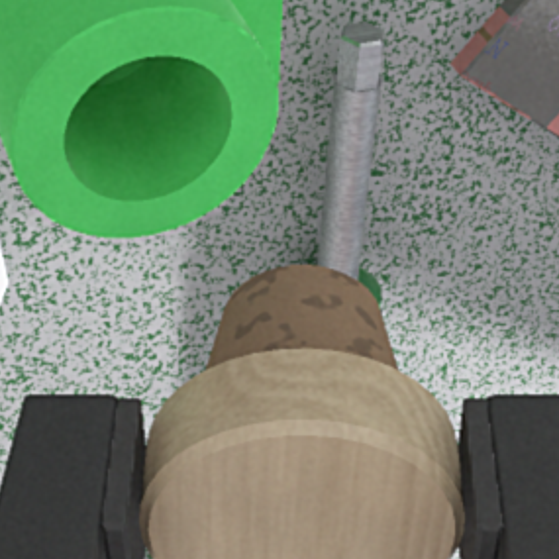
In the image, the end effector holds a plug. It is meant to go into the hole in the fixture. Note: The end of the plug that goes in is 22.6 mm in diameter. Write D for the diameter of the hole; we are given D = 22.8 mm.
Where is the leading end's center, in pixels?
(302, 323)
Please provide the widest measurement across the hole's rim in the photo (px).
175 px
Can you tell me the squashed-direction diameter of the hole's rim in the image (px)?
136 px
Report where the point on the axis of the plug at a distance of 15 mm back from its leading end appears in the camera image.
(302, 425)
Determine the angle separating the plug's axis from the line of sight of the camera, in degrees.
45°
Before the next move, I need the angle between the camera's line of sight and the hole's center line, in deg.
39°
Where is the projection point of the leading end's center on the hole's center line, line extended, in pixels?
(254, 335)
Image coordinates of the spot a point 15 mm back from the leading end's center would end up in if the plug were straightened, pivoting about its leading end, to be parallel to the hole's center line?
(354, 418)
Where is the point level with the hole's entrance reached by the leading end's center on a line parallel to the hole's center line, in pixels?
(190, 123)
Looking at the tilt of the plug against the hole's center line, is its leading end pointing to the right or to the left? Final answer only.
right
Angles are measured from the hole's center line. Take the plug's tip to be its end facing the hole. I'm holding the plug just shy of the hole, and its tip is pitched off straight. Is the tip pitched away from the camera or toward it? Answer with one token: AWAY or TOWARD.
AWAY
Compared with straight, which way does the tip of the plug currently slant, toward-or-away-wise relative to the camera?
Away from the camera
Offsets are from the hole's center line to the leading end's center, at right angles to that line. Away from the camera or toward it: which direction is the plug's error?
Away from the camera.
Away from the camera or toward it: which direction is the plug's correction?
Toward the camera.
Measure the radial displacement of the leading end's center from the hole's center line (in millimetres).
5.6 mm
